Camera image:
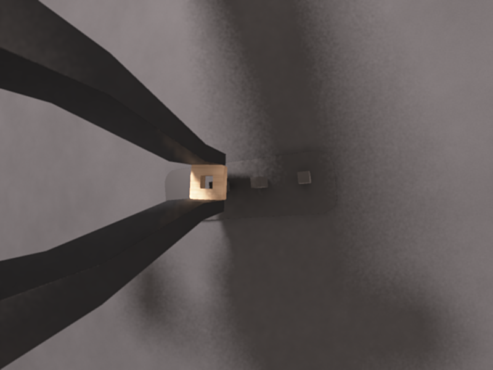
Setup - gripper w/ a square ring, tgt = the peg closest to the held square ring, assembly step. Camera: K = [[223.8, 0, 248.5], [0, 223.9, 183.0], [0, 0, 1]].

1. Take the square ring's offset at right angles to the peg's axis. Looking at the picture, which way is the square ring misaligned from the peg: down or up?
Up
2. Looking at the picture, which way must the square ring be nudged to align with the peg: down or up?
Down
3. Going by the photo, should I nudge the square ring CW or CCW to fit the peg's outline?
Nudge it 7° CCW.
